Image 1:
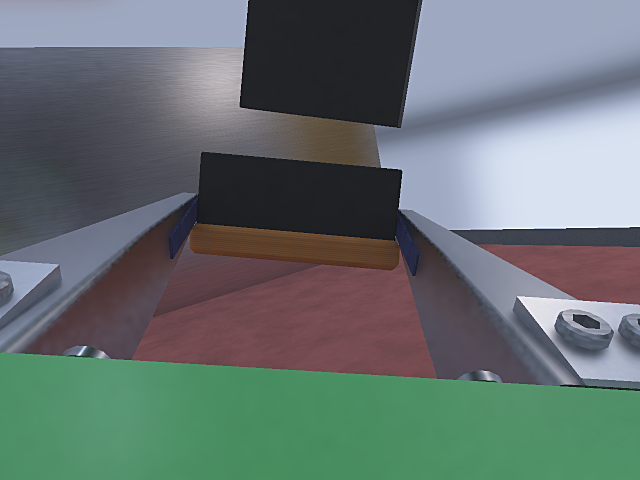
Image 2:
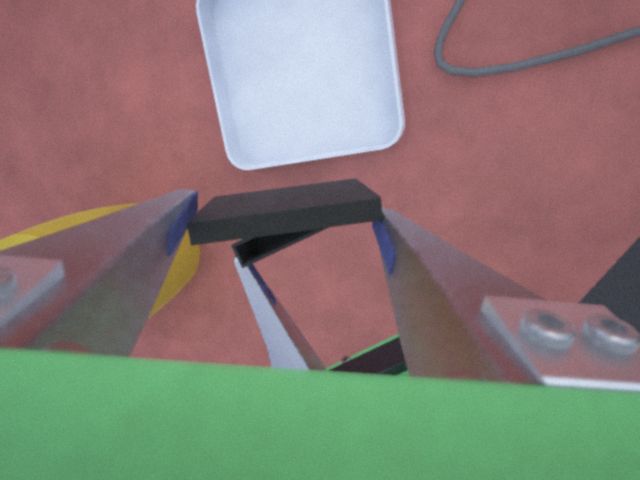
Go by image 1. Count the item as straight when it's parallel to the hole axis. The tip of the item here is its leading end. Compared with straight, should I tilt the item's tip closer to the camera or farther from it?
Closer to the camera.

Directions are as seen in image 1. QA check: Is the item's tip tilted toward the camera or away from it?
The tip is tilted 9° away from the camera.

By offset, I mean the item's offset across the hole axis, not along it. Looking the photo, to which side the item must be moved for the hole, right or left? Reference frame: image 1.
Left

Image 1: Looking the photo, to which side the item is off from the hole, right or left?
Right

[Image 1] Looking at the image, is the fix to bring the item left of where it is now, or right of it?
The fix is to bring it left.

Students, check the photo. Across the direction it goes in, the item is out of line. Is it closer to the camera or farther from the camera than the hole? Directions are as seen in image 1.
Farther

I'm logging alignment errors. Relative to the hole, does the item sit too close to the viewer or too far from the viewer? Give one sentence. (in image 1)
It sits too far from the viewer.

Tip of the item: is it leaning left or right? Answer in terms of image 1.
Left.

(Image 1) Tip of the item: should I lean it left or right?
Right.

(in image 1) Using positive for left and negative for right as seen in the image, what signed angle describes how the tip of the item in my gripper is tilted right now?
2°
